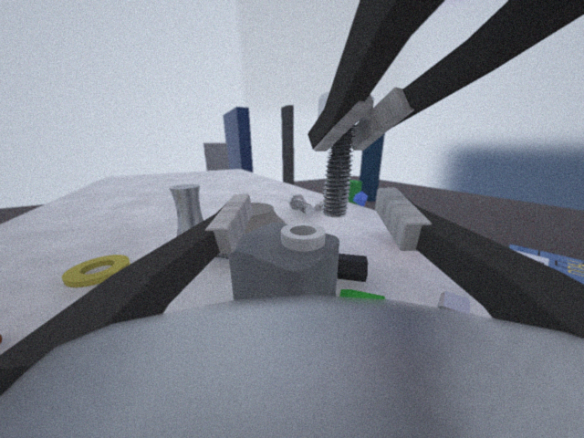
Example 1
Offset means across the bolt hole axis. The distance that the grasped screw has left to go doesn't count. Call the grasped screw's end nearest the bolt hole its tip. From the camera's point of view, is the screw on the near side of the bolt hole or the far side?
The far side.
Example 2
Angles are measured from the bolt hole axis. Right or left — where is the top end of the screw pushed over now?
It is pushed over to the right.
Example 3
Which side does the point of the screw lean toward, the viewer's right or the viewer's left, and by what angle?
The viewer's left, 3°
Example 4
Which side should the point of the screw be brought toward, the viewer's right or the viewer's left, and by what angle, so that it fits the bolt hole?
The viewer's right, 3°
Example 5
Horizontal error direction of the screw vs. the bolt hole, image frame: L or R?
R
